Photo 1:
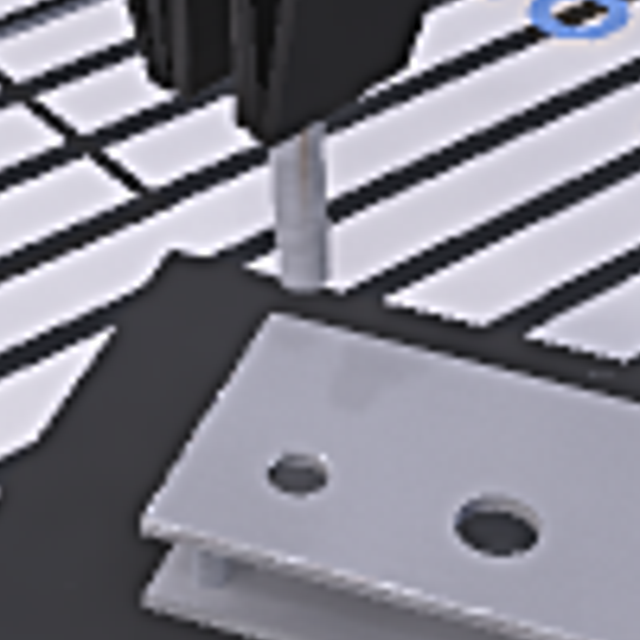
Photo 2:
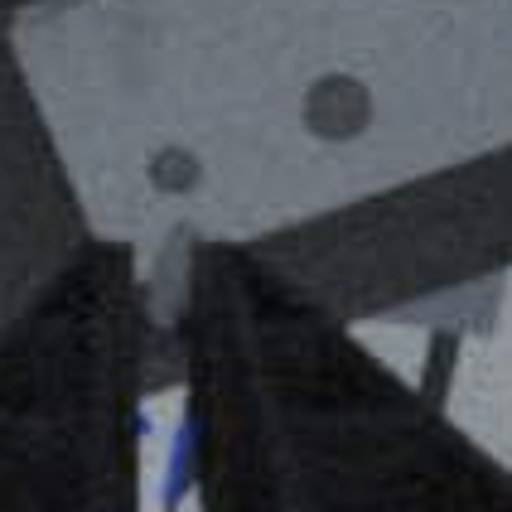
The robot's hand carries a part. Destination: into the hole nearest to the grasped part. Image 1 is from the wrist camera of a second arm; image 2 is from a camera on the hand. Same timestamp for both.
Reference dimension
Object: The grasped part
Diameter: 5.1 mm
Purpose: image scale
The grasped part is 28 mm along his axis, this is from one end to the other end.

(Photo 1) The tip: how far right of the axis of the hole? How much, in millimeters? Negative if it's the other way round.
0

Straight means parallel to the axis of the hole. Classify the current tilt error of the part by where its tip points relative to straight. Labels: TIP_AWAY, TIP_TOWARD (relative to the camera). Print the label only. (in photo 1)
TIP_TOWARD

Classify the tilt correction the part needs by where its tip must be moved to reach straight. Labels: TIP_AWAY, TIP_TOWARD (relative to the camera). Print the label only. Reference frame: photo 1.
TIP_AWAY

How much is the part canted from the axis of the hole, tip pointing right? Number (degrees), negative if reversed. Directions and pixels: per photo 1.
4

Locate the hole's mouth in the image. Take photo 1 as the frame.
[298, 472]

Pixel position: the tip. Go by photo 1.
[305, 281]

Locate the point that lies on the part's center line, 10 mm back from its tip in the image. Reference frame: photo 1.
[299, 185]

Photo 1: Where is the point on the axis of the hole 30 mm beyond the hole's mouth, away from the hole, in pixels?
[302, 233]

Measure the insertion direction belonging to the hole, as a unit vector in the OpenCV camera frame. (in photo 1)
[-0.03, 0.64, 0.77]

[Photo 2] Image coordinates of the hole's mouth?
[174, 170]

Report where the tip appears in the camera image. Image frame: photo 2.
[184, 239]

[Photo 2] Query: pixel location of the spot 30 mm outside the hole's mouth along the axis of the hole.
[187, 265]

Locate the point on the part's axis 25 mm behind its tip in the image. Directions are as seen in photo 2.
[161, 330]

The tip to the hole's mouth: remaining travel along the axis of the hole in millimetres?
24 mm

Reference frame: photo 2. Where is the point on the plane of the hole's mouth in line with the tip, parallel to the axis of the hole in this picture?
[174, 166]

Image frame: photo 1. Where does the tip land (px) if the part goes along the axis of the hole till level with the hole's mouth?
[302, 469]

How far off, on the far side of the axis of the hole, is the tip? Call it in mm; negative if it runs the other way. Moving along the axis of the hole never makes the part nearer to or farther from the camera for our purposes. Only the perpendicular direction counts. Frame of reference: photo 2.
-1
